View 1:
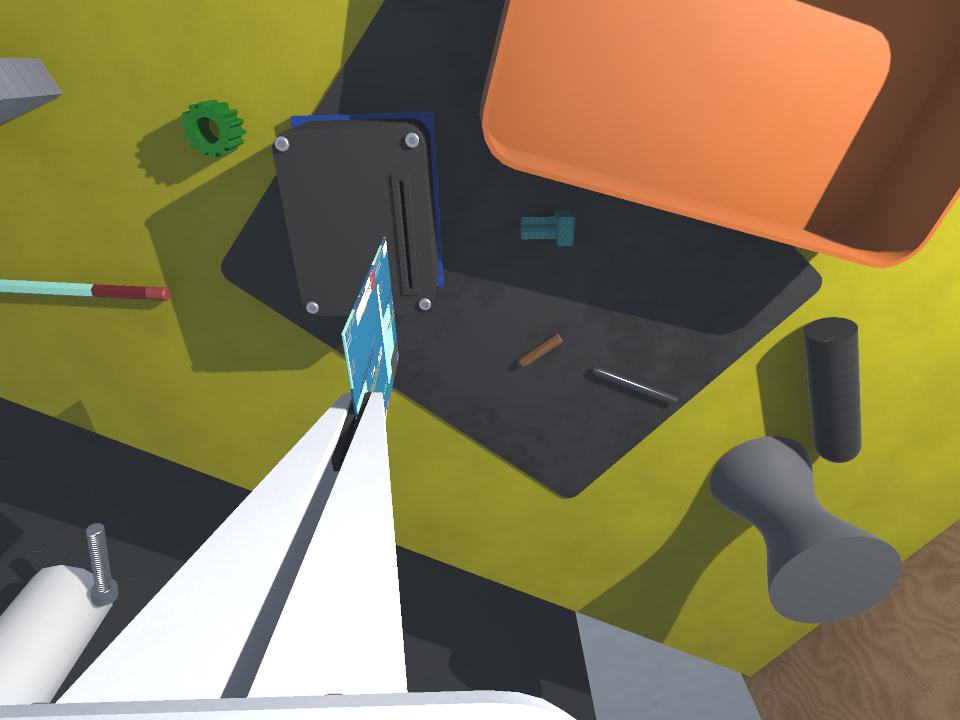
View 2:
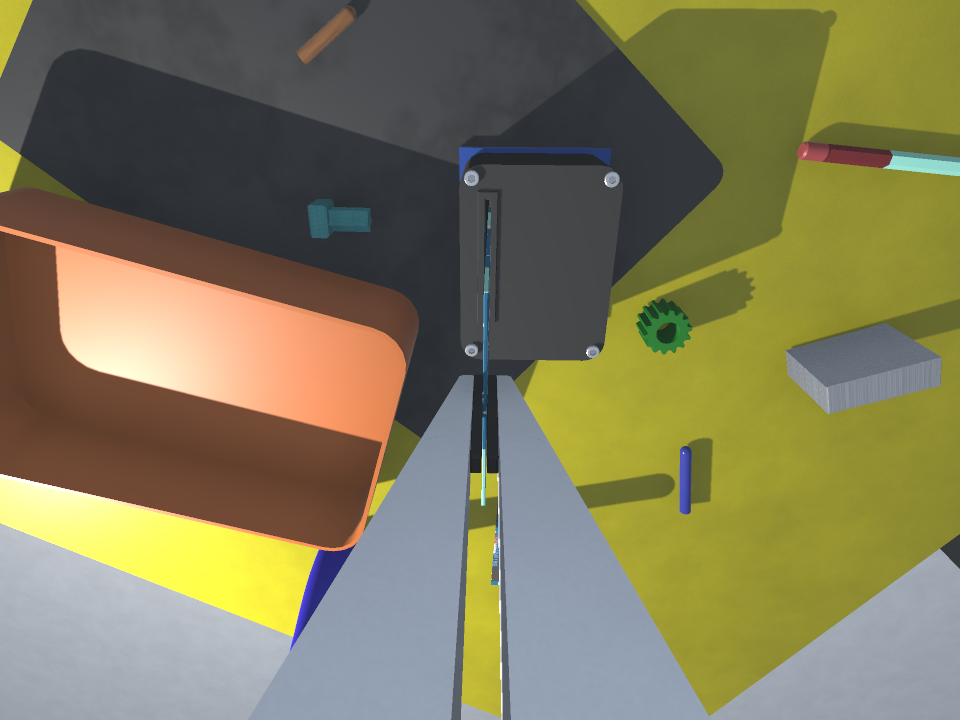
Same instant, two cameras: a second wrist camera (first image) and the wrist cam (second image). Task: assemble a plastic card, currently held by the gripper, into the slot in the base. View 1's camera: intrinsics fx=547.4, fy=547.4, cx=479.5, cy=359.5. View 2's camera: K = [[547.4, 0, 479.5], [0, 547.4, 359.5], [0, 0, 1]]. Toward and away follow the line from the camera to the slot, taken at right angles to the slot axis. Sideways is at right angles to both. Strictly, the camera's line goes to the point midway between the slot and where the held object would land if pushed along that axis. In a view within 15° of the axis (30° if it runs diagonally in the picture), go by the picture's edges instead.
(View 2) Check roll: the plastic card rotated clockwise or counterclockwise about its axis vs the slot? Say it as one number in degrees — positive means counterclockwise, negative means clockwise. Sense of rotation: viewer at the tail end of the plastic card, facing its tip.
0

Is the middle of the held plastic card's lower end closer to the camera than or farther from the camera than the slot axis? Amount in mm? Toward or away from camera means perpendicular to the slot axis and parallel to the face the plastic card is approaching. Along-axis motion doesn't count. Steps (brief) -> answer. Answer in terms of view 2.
View 2: tip at [488, 282], slot at [487, 260]
View 1: tip at [391, 300], slot at [405, 238]
Let g be the gap along the axis, d the offset away from view 2's camera, and s the offset to the right in view 2
s ≈ 0.9 mm
In view 2 it looks 7.8 mm out along the axis: 0.29 g + 0.96 d - 0.01 s = 7.8
In view 1 it looks 26.1 mm out along the axis: 0.3 g - 0.88 d + 0.37 s = 26.1
Solving: g = 58.2 mm, d = -9.4 mm
Answer: closer, 9.4 mm

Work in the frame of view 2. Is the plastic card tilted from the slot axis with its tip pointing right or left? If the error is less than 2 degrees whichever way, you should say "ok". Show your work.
Tip at [488, 282]
50 mm back along its center line: [486, 340]
If it were straight, that would be at [487, 341]
The difference has a component of 1.0 px left
At about 3.62 px/mm, that's 1.0 / 3.62 = 0.3 mm
Its tail end leans asin(0.3 / 50) = 0° that way
Answer: ok
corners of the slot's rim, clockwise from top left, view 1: [399, 184], [402, 184], [411, 287], [408, 287]
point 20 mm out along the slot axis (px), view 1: [401, 250]
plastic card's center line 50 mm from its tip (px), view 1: [374, 358]
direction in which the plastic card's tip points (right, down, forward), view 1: [-0.03, -0.49, 0.87]
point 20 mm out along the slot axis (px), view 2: [486, 274]
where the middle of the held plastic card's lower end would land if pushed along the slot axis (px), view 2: [489, 240]
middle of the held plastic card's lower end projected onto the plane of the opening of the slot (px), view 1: [405, 256]

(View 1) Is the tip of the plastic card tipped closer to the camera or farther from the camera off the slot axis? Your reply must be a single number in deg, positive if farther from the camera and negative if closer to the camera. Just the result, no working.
0

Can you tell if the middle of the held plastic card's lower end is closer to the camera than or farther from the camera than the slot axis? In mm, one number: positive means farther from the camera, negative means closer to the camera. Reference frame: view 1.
+9.0
